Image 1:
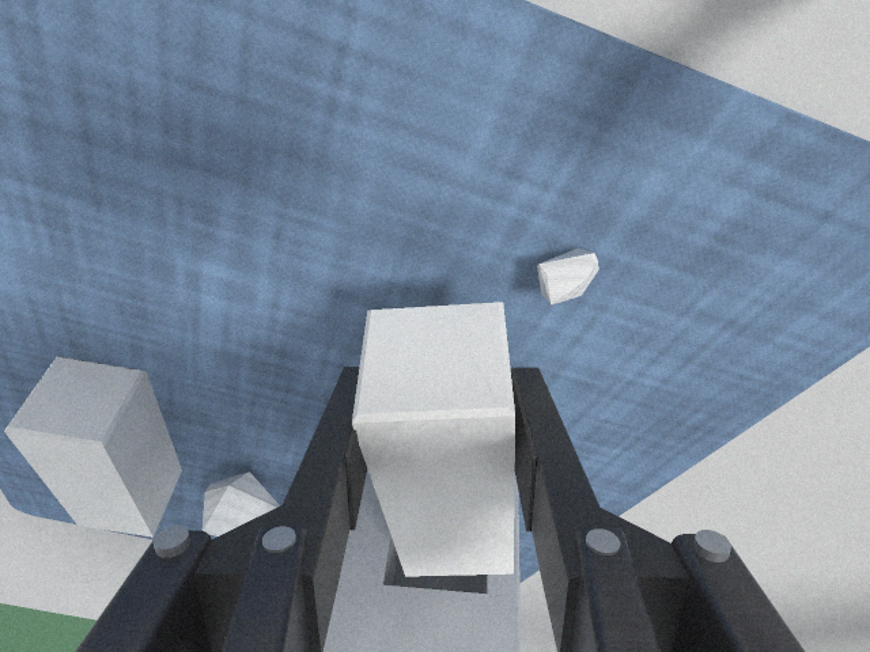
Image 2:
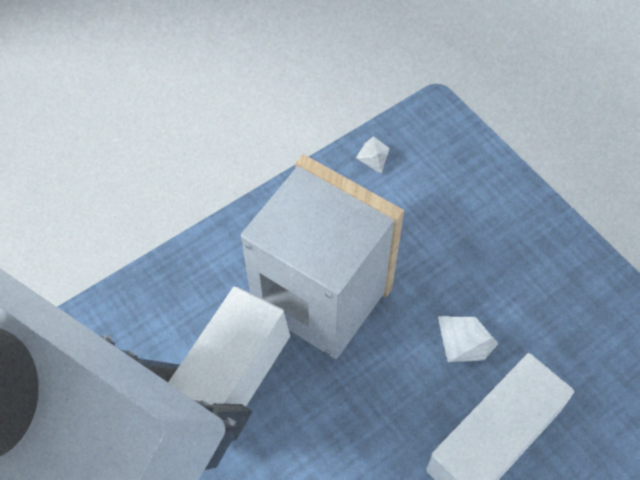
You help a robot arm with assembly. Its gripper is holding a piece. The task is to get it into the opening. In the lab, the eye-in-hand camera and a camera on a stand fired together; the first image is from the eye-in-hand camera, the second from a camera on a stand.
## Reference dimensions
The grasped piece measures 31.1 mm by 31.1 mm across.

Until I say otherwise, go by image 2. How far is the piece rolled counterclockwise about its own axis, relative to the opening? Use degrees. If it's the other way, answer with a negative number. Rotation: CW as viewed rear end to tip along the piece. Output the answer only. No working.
5
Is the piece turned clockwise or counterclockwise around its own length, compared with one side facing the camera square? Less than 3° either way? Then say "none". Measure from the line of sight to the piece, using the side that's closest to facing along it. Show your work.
Across its tip, its midline runs from (241, 299) to (286, 321)
Square to the camera, that would run from (241, 295) to (285, 324)
So it's rolled about 21° counterclockwise
Answer: counterclockwise
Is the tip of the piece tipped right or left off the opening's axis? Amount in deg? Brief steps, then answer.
Tip at (263, 310)
50 mm back along its center line: (213, 387)
If it were straight, that would be at (206, 382)
The difference has a component of 7.6 px right
At about 1.93 px/mm, that's 7.6 / 1.93 = 3.9 mm
Its rear end leans asin(3.9 / 50) = 4° that way, so its tip points left
Answer: 4° left
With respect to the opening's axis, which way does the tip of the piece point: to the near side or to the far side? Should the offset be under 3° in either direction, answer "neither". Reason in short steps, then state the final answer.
If it were straight, the piece would be seen about 71° from end-on
It's seen about 72° from end-on
Its rear end leans 72 - 71 = 1° to the far side, so its tip points to the near side
Answer: neither
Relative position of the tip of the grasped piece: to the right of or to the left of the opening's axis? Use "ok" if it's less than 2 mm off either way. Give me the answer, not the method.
left
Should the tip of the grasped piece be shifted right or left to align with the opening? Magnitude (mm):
5.9 mm right
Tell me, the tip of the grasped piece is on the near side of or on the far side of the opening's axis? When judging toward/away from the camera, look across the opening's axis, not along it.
far side
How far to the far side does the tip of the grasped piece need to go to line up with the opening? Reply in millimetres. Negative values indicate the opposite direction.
-1.9
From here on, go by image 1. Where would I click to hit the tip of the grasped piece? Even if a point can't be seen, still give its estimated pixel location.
(458, 525)
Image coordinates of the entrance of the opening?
(439, 537)
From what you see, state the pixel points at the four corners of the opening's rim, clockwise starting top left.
(397, 488), (489, 495), (487, 593), (383, 585)
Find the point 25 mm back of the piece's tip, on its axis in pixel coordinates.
(452, 485)
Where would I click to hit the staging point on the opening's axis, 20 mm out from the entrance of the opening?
(437, 511)
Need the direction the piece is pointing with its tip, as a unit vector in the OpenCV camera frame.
[0.10, 0.70, 0.71]
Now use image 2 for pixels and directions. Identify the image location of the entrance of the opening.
(284, 300)
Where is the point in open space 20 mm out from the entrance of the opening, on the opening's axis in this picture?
(263, 328)
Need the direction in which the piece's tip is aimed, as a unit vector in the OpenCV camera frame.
[0.50, -0.77, 0.41]
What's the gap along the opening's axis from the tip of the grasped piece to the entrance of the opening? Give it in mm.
11.0 mm
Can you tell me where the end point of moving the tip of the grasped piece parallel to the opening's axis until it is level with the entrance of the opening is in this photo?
(275, 294)
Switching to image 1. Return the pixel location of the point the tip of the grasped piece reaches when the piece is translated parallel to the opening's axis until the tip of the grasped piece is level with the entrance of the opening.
(458, 539)
